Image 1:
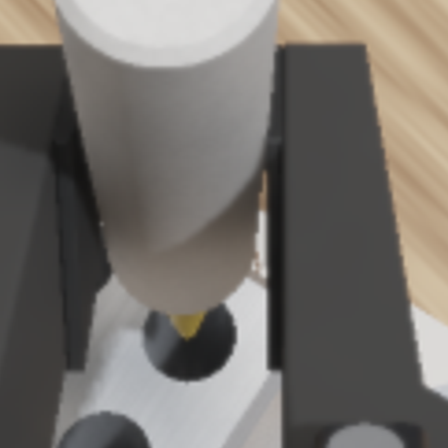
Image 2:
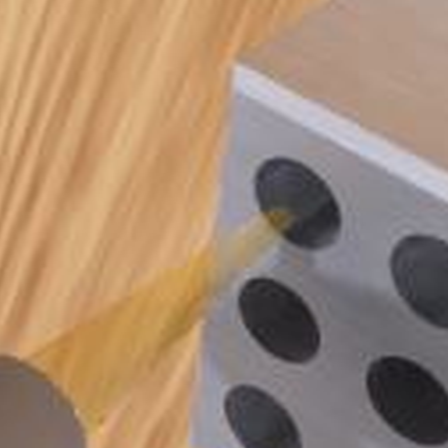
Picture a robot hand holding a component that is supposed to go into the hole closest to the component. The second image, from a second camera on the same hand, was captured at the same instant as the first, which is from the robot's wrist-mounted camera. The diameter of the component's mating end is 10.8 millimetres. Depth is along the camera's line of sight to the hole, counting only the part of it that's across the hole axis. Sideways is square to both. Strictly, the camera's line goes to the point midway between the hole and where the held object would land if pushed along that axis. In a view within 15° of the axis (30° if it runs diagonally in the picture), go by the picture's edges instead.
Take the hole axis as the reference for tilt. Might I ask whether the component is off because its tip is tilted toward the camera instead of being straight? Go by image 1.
No
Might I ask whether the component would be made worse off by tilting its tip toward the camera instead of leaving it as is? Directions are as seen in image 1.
No
